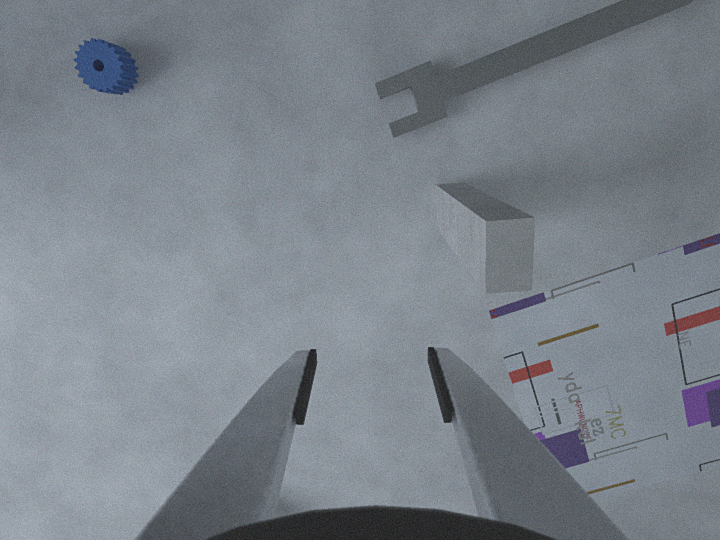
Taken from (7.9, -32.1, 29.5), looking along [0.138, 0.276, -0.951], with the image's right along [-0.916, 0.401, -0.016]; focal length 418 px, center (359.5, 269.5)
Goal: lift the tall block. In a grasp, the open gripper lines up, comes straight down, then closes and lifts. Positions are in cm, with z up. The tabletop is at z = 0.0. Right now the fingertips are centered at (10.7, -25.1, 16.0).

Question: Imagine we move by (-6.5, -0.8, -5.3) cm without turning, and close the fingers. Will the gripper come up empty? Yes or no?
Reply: No

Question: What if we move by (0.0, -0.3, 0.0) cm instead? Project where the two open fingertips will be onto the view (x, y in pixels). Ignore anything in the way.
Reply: (313, 349) and (424, 347)

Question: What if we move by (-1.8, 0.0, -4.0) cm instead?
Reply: (364, 296) and (453, 294)
